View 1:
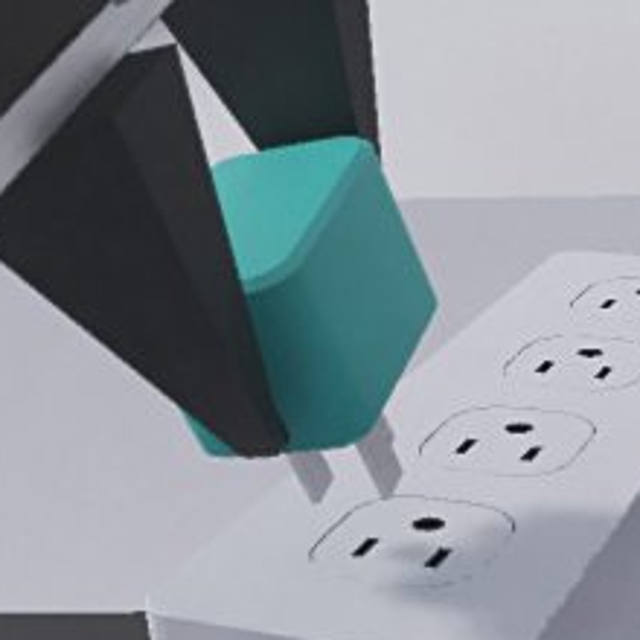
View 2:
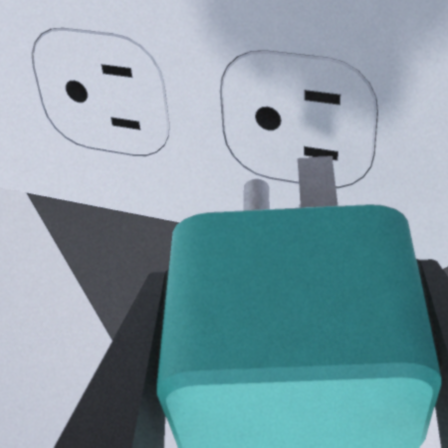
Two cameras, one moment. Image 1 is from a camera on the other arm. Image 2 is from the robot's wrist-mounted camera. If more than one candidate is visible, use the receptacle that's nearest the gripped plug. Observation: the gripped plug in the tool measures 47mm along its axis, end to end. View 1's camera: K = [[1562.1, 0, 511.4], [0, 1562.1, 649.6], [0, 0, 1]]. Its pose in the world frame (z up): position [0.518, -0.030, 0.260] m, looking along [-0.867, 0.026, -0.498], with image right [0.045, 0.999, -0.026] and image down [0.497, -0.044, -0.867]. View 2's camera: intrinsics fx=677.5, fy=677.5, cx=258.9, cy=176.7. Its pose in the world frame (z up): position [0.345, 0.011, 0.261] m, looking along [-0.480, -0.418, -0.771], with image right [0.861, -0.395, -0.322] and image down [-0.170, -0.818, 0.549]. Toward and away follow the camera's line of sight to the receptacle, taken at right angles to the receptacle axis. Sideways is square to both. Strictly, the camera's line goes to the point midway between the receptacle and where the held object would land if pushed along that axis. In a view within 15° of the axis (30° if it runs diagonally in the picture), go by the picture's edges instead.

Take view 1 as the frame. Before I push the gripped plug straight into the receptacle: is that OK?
Not yet. Swing the gripped plug's rear end 19° right and 12° away from the camera, pivoting on its leading end. Move the gripped plug 6.2 mm right and 0.9 mm toward the camera. Then guide it straight in.
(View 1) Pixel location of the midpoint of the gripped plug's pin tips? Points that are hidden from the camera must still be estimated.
(370,468)
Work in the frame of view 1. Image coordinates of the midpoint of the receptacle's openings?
(414,539)
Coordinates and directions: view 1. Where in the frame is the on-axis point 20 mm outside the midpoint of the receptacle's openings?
(406,423)
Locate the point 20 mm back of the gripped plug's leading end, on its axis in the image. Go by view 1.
(319,367)
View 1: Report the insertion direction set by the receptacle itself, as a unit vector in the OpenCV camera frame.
[0.03, 0.87, 0.50]
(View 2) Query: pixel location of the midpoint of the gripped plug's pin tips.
(287,183)
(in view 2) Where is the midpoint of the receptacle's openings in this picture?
(296,122)
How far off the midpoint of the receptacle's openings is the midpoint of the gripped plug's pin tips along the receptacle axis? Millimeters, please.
12.5 mm
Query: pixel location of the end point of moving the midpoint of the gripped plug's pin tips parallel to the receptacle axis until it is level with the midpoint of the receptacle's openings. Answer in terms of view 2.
(305,149)
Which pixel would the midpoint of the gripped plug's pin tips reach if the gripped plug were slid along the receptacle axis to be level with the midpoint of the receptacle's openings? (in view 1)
(375,539)
